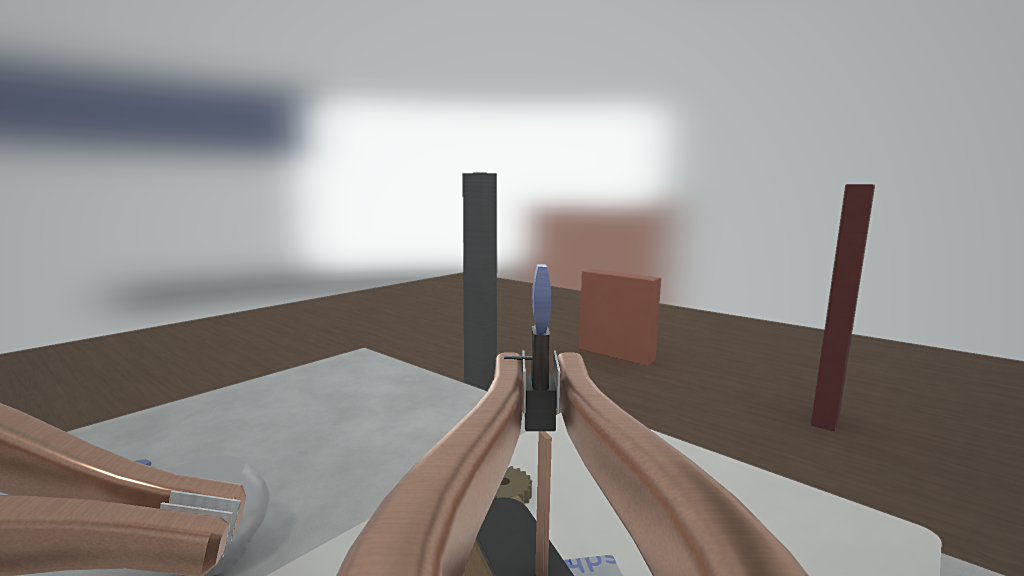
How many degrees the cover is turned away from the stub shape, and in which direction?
23° clockwise

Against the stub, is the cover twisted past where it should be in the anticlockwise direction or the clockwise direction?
clockwise

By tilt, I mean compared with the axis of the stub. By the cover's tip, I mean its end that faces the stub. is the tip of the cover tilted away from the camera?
no

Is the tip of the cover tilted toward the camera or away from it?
toward

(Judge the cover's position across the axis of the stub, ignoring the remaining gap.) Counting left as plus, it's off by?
1.8 mm

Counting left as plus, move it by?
-1.8 mm

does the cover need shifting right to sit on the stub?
yes

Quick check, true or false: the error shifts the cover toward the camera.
True

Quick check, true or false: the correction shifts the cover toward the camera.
False

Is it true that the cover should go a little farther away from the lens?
Yes
